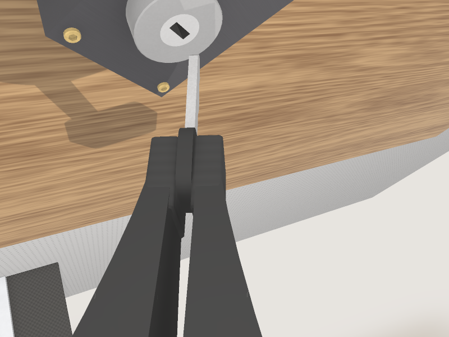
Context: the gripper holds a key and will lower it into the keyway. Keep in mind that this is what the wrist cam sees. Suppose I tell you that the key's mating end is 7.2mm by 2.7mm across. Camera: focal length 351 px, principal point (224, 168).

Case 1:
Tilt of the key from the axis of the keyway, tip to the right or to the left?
right
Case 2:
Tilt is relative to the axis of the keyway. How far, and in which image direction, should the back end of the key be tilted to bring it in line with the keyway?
19° to the right
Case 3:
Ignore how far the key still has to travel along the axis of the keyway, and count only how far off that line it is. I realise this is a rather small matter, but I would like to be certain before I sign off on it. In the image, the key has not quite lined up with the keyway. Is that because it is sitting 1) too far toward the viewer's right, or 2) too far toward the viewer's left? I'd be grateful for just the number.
1
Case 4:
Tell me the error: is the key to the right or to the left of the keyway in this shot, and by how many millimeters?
To the right, 1.2 millimeters
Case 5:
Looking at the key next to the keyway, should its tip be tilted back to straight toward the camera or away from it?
Its tip should be tilted back toward the camera.
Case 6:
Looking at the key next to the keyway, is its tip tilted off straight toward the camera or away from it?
Its tip is tilted off away from the camera.
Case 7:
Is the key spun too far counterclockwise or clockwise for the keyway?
Clockwise
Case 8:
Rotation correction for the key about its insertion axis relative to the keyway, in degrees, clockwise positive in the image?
-29
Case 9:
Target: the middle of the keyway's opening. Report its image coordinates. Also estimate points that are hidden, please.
(179, 30)
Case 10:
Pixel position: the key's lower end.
(195, 57)
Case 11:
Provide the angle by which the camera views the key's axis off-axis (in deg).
45
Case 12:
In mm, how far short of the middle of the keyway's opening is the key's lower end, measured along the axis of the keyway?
11.9 mm
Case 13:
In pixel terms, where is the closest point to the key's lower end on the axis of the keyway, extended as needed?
(191, 58)
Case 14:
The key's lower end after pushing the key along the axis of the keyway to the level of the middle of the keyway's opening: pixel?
(183, 29)
